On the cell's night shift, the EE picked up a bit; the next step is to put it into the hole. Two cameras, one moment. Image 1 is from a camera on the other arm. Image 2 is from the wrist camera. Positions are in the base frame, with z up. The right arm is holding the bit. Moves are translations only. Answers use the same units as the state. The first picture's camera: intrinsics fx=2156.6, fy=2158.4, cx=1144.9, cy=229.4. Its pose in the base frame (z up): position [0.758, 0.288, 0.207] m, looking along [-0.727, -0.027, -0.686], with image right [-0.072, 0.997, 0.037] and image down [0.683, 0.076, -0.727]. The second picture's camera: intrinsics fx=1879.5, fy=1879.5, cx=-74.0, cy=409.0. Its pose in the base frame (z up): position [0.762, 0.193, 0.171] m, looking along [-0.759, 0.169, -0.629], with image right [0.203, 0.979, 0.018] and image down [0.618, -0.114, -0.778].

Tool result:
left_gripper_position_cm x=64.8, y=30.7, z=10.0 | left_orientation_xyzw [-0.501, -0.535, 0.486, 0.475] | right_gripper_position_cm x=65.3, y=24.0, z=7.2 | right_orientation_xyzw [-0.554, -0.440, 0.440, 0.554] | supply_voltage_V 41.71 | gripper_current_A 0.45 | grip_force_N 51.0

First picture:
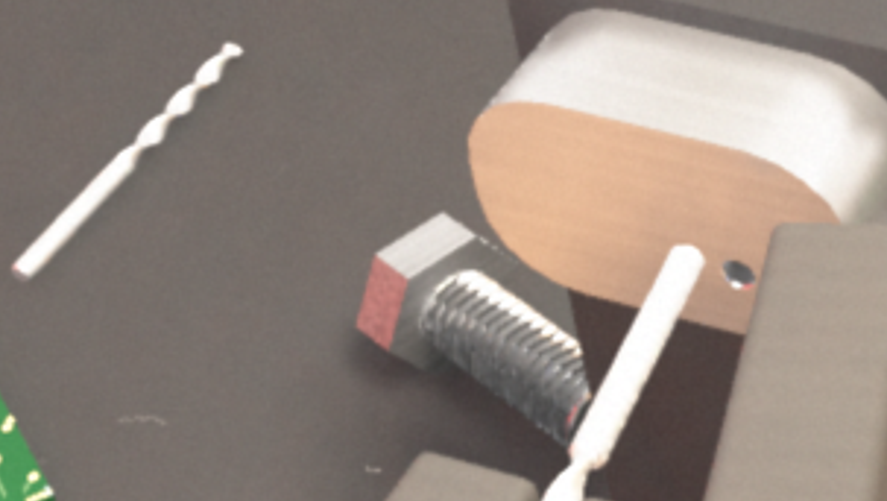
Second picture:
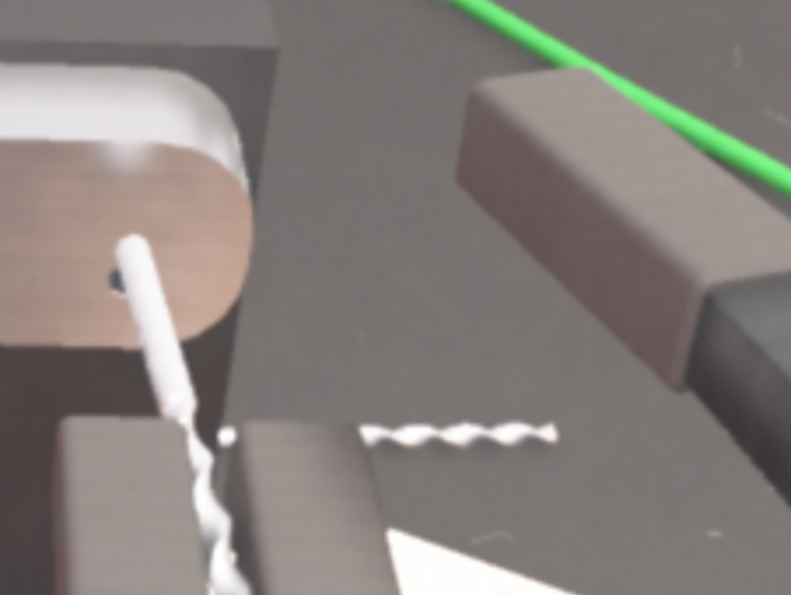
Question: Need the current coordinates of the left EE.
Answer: x=64.8, y=30.7, z=10.0
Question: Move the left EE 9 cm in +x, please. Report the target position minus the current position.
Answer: x=9.0, y=0.0, z=0.0
